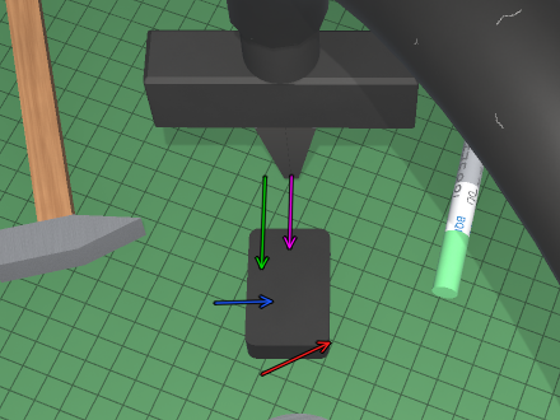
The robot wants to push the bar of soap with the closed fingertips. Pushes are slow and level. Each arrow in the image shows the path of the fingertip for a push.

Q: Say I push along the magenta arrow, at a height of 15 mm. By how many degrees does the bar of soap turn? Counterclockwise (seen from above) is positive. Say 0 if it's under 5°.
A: 0
